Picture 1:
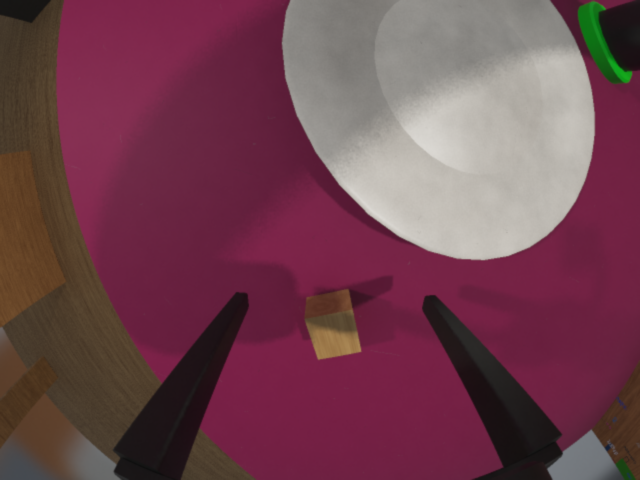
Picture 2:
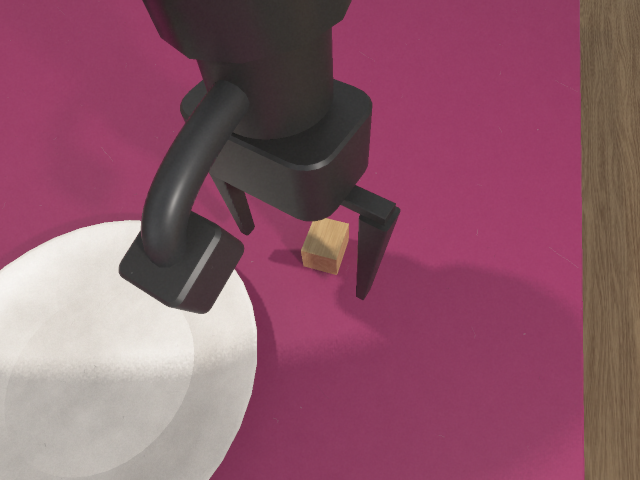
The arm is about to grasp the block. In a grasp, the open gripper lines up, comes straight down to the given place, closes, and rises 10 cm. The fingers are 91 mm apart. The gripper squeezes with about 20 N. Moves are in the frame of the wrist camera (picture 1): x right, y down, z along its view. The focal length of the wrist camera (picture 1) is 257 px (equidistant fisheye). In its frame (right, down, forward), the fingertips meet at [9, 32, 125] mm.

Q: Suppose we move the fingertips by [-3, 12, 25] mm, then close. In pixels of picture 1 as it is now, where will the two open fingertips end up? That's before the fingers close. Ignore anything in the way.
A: [255, 310] and [402, 312]

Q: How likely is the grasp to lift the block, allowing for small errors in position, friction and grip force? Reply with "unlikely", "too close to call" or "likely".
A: likely

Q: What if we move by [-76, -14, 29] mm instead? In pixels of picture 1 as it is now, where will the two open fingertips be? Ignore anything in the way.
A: [158, 263] and [285, 270]

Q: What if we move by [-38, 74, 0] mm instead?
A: [200, 407] and [347, 420]

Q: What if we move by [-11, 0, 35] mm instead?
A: [246, 287] and [386, 291]

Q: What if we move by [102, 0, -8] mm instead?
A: [448, 299] and [555, 289]

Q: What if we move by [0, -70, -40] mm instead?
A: [222, 133] and [458, 144]
